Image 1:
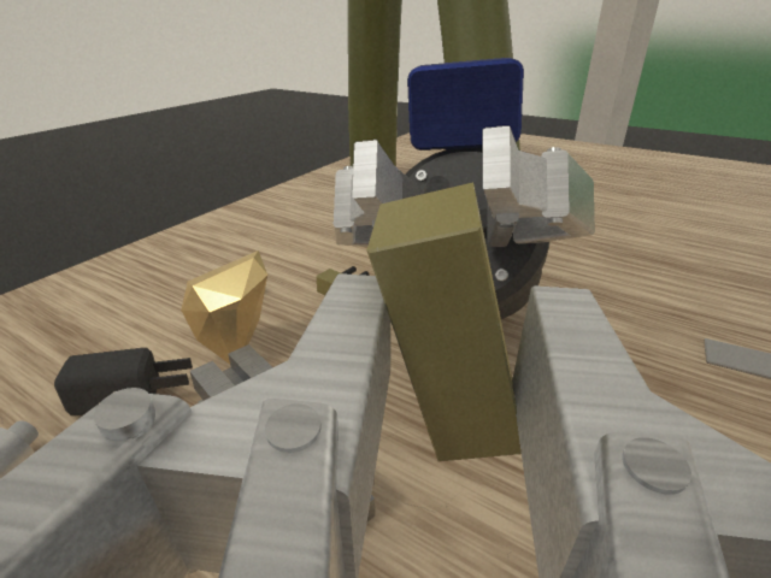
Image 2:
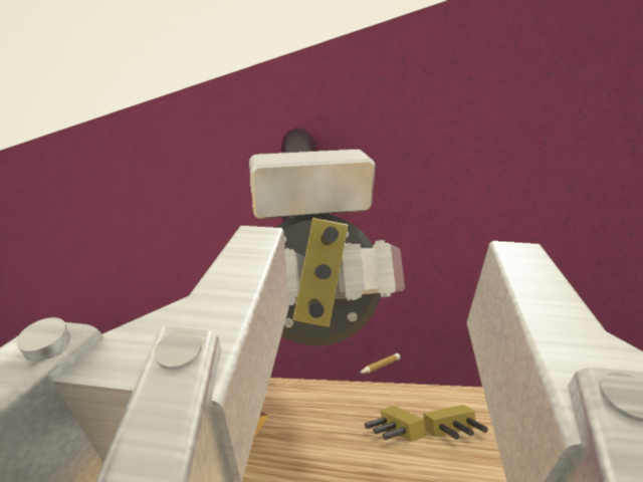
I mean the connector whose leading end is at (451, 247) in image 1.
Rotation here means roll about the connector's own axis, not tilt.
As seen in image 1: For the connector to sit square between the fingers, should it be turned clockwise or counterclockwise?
clockwise
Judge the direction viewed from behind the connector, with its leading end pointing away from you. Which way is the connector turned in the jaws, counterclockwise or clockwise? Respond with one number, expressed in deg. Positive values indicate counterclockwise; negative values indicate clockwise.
+16
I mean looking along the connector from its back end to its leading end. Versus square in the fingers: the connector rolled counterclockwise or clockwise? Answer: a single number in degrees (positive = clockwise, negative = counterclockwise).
-16
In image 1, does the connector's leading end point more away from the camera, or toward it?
away
